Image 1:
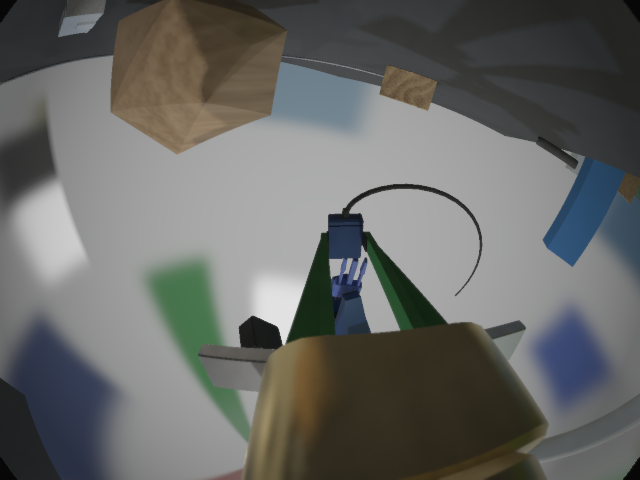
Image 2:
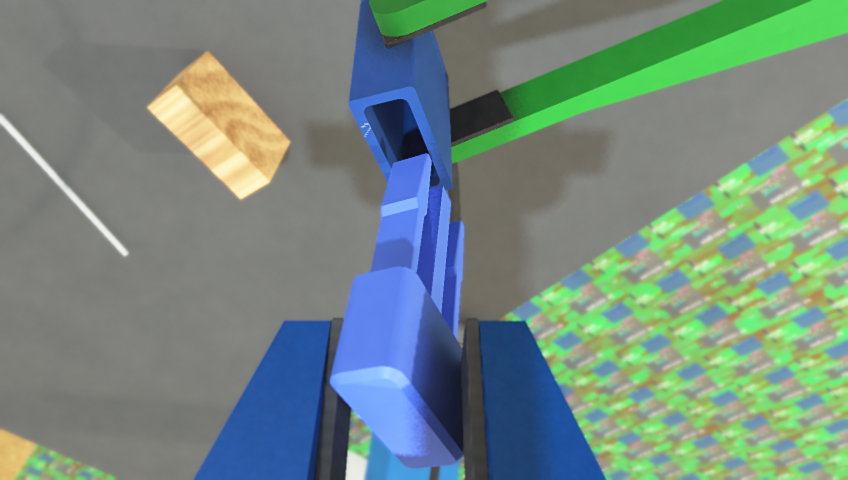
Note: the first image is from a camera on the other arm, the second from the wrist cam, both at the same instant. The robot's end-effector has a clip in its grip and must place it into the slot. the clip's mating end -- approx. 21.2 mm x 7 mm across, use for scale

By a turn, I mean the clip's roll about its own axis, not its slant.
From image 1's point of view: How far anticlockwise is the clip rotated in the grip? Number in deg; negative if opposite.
-23
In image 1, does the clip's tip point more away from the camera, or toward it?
Toward
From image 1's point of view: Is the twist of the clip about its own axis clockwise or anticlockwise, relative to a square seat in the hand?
Clockwise
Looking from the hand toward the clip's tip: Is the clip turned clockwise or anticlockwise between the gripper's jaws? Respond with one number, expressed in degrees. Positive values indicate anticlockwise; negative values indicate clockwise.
23
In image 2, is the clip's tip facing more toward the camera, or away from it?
Away
